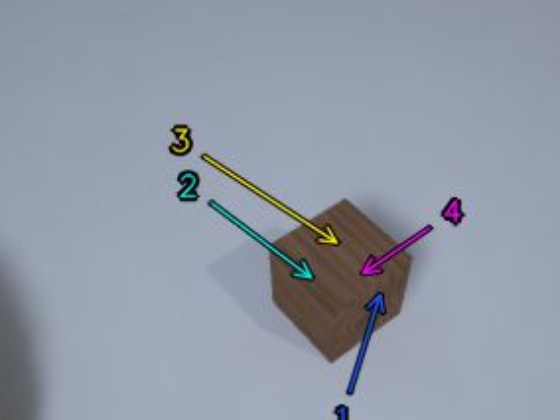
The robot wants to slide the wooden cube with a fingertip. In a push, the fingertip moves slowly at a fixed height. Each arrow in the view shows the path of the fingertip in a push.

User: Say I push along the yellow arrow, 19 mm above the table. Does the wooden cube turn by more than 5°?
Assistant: Yes
